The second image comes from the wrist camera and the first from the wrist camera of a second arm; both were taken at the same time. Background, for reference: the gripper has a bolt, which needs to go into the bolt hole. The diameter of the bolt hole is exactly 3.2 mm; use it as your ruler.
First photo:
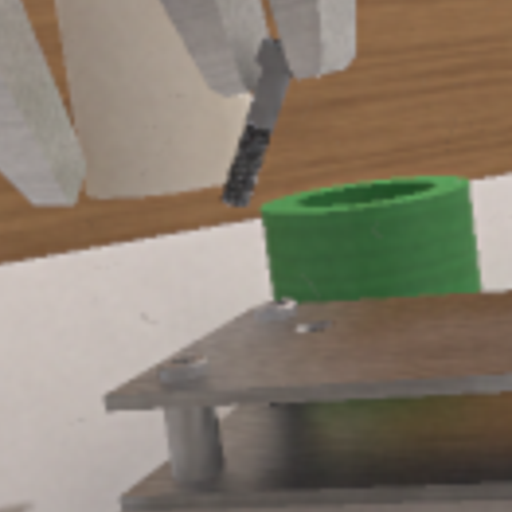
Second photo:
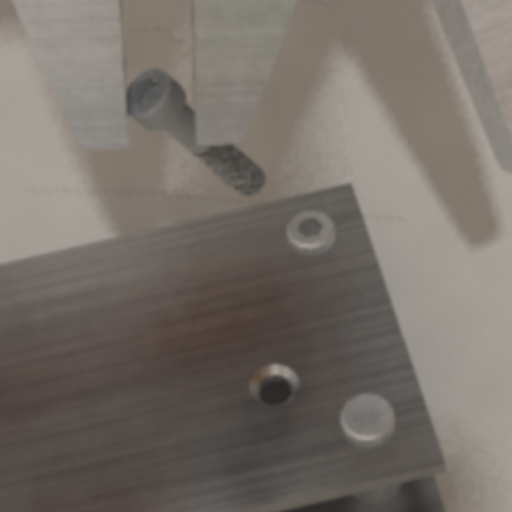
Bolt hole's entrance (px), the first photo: (315, 326)
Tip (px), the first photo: (234, 202)
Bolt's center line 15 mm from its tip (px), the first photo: (279, 62)
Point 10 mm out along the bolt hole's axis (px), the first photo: (303, 238)
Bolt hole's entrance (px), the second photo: (274, 385)
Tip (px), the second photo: (252, 182)
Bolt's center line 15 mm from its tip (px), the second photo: (158, 102)
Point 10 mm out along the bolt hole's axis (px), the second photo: (262, 323)
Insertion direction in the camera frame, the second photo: [0.14, 0.67, 0.73]
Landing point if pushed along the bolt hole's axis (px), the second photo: (270, 287)
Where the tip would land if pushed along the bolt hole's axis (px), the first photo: (255, 356)
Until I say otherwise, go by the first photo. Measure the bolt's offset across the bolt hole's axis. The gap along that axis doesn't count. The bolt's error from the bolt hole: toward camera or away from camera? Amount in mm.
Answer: Toward camera, 8.9 mm.
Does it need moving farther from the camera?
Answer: Yes.
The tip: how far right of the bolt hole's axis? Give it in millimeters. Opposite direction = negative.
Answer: -6.5
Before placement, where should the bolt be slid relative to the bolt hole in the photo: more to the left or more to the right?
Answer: It should be slid more to the right.
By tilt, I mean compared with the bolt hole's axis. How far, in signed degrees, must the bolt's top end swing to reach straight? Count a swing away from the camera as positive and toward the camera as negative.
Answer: +9.2°
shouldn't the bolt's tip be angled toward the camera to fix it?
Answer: yes
